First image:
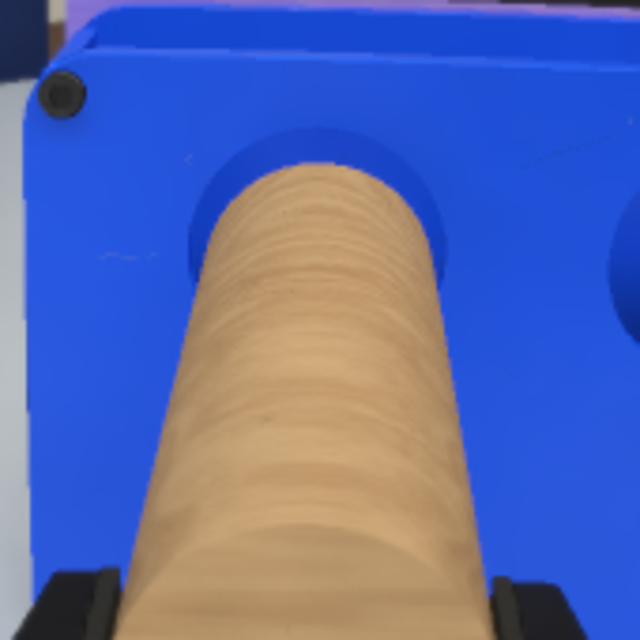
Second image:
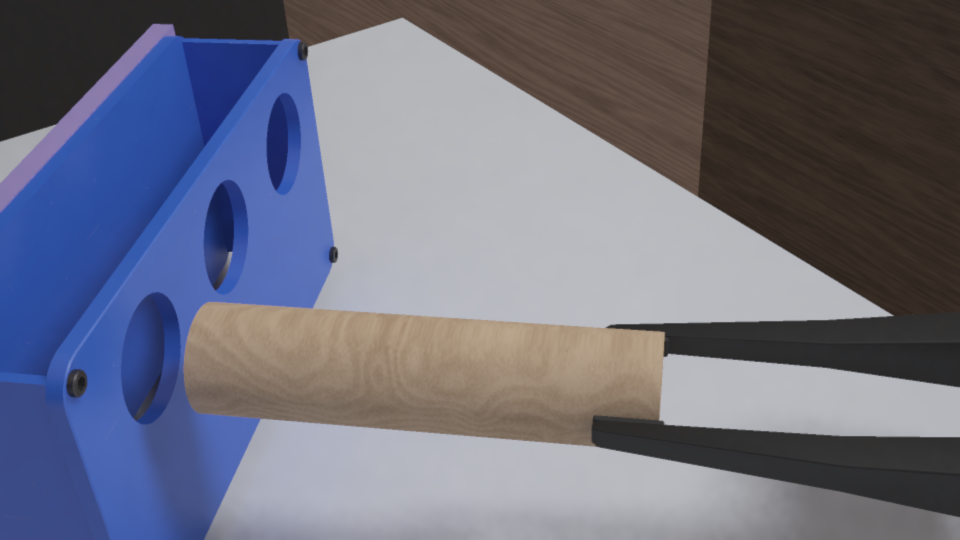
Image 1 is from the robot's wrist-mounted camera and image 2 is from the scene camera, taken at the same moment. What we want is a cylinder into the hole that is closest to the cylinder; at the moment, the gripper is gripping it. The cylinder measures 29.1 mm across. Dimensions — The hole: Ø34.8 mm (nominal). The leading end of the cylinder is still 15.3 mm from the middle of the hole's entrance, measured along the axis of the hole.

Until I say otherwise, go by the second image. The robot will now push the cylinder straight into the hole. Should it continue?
Yes. It's lined up and straight, so slide it straight in.
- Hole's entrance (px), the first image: (316, 253)
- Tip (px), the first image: (318, 275)
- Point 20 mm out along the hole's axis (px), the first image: (314, 295)
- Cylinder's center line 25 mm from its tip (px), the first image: (316, 333)
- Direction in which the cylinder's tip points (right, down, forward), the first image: [0.01, -0.32, 0.95]
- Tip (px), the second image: (207, 357)
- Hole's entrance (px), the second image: (152, 358)
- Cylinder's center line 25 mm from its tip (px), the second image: (299, 364)
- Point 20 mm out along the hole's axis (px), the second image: (224, 363)
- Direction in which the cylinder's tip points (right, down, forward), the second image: [-0.98, -0.06, 0.17]
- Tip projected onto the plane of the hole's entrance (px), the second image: (152, 353)
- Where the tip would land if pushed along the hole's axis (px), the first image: (319, 244)
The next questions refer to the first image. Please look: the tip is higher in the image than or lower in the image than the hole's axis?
Higher
